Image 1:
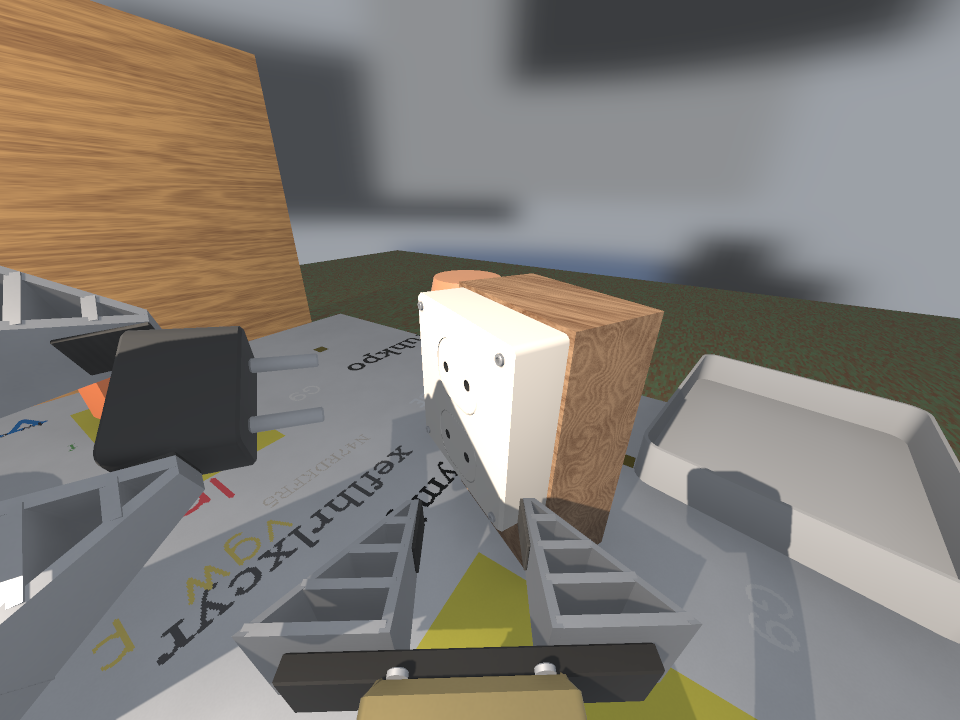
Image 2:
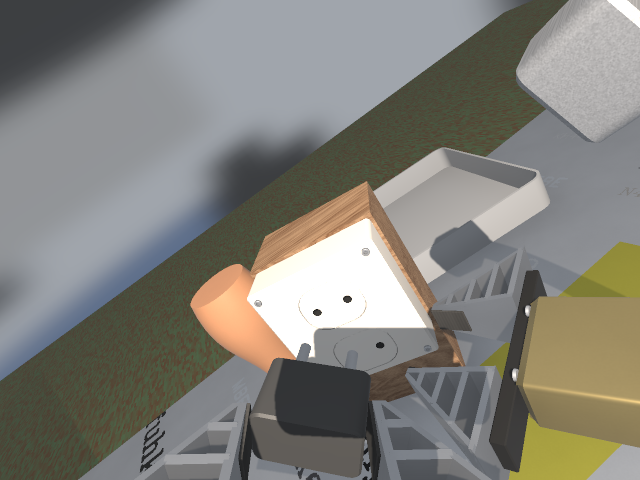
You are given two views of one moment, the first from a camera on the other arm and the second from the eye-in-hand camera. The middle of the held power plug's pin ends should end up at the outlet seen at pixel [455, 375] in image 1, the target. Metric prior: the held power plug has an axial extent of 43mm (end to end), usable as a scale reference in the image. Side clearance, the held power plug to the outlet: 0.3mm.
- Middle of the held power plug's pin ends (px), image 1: (321, 385)
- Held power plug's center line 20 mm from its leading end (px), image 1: (241, 395)
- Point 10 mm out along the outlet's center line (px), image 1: (433, 381)
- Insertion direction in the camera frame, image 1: [0.86, -0.21, 0.47]
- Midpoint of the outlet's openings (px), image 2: (332, 306)
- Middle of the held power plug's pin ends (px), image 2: (329, 349)
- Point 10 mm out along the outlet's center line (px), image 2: (331, 318)
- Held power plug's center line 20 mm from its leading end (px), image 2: (319, 389)
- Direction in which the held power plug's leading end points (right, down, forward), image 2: [0.19, -0.45, 0.87]
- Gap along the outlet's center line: 51 mm
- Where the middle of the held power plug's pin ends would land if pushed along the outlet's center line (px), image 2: (334, 277)
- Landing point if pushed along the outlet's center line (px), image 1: (467, 352)
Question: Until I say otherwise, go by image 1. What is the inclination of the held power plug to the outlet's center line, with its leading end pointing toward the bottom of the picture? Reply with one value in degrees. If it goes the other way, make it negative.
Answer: 7
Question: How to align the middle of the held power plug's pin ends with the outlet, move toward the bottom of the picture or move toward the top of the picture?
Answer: Down
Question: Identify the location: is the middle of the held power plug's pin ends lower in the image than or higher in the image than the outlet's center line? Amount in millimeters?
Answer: 8 mm higher
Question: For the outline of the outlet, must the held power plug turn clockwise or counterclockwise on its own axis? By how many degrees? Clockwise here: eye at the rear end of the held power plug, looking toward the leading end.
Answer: 33° counterclockwise
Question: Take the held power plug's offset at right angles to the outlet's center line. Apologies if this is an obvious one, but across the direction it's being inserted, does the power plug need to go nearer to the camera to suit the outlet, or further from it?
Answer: further
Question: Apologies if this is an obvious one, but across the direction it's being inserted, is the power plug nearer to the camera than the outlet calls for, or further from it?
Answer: nearer
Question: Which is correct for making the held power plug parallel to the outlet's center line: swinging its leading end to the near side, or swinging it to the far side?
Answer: Far side
